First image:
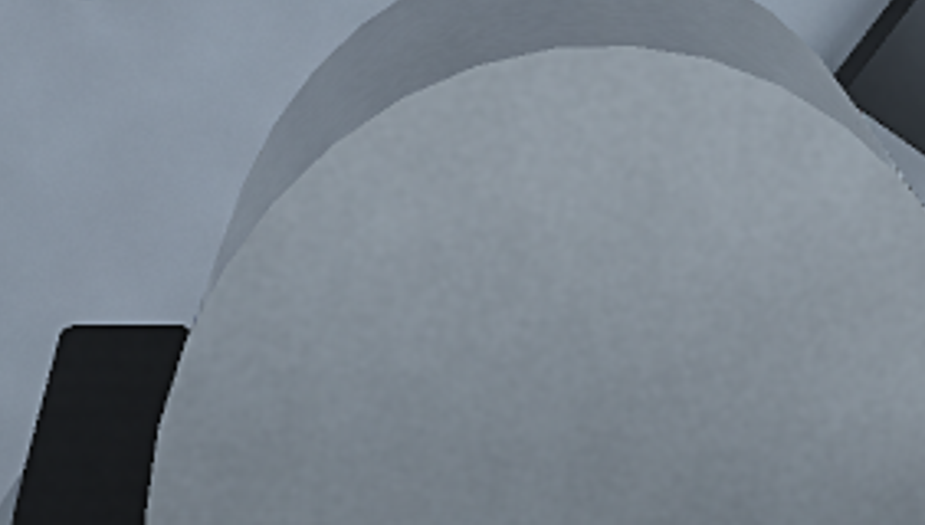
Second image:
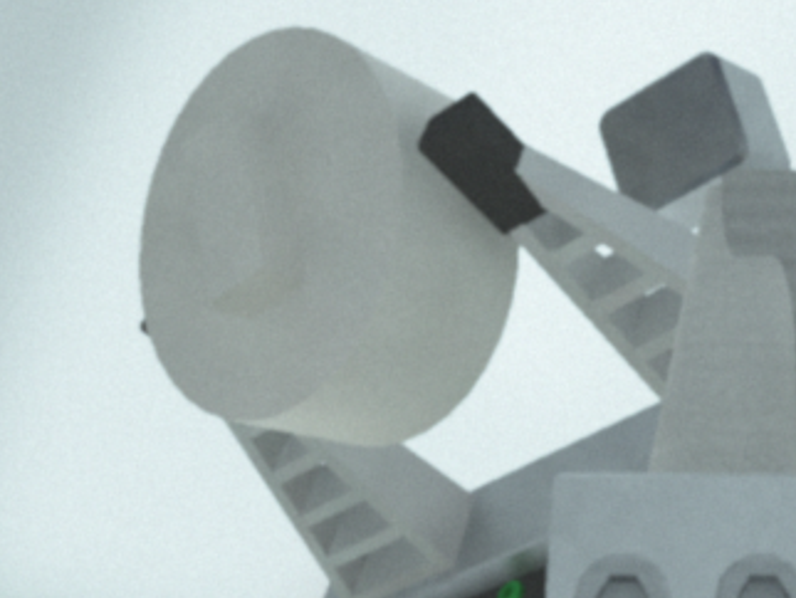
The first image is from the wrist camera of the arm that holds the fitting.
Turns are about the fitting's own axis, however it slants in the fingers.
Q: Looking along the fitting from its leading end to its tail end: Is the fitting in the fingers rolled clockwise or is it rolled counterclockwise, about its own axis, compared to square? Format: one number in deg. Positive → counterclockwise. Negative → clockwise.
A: 5
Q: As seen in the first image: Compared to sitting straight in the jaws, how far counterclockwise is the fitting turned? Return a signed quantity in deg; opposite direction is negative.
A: -5
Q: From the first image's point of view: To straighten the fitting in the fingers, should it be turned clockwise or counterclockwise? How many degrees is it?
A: counterclockwise, 5°
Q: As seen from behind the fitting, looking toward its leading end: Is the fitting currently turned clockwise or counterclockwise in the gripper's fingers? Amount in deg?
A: clockwise, 5°
